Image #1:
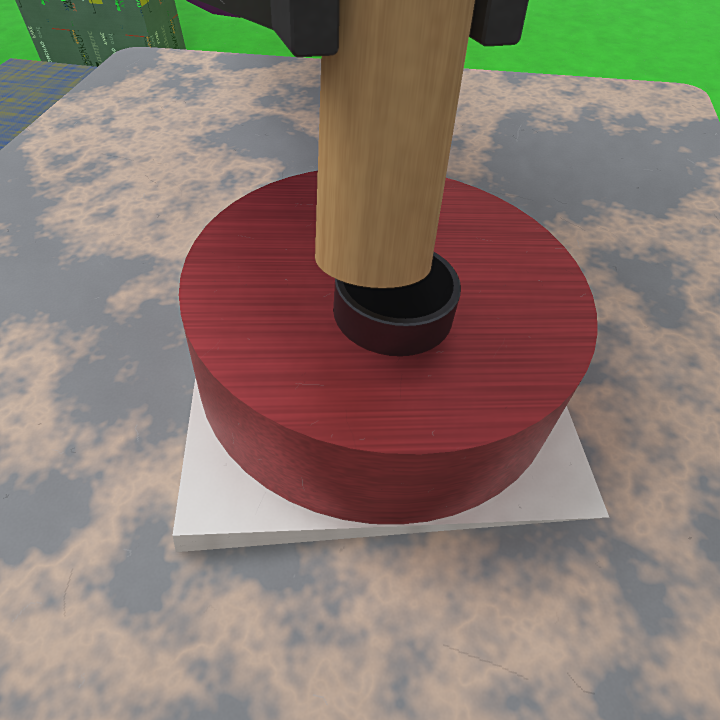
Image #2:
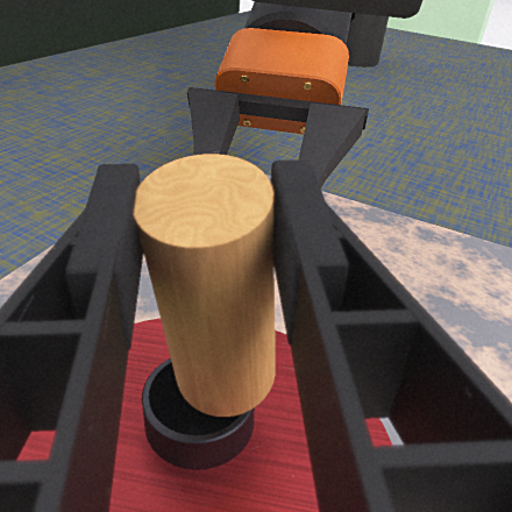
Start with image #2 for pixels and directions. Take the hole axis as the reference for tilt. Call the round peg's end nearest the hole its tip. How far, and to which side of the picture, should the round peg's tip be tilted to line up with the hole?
4.3° to the left
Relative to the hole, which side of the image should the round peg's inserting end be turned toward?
Left
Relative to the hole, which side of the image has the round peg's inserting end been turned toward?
Right
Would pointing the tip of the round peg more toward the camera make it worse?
No
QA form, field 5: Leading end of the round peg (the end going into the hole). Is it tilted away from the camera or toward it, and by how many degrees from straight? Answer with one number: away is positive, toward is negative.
12.5°
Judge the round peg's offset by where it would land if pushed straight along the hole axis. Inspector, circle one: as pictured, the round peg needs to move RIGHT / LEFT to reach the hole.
Left
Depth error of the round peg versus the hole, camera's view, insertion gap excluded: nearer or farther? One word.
farther
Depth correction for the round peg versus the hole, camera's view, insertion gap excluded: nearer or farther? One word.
nearer
